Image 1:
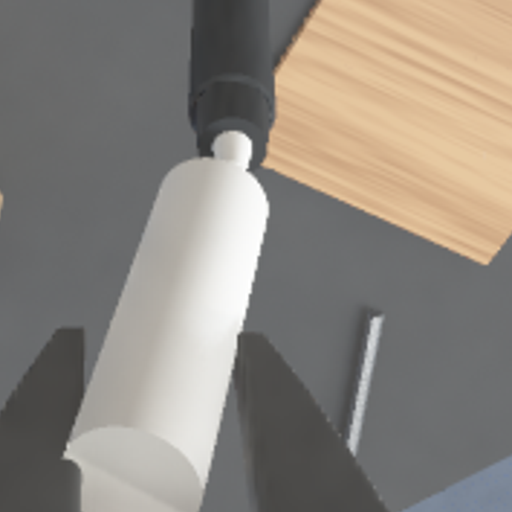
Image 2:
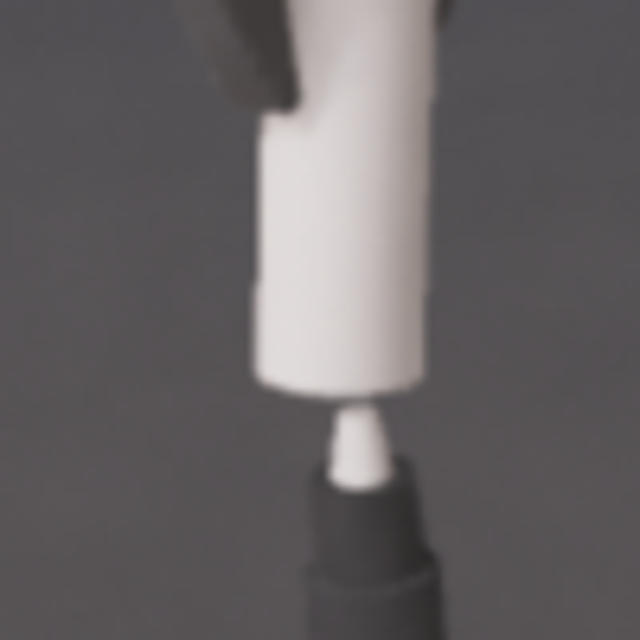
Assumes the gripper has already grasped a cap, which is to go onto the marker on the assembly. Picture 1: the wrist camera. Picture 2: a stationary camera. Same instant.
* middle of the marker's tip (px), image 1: [232, 171]
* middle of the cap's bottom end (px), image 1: [213, 203]
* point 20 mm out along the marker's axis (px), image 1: [233, 262]
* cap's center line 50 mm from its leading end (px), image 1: [134, 470]
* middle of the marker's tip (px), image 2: [357, 413]
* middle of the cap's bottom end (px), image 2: [340, 374]
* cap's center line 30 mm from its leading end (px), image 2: [348, 56]
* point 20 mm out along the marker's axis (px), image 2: [340, 209]
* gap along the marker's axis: 2.2 mm
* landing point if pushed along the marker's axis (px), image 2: [342, 396]
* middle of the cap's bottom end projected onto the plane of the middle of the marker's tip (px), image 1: [213, 194]
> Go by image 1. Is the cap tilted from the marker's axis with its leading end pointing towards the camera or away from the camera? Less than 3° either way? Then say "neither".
neither
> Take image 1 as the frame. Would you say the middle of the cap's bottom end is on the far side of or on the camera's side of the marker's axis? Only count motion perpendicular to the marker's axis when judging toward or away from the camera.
far side
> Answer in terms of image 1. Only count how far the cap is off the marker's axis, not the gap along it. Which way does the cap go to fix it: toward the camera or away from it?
Toward the camera, 3.7 mm.
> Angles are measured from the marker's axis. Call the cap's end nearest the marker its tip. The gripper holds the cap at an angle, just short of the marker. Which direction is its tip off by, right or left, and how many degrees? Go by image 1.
Right, 9 degrees
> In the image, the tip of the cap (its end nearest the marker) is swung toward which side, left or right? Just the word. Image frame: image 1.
right
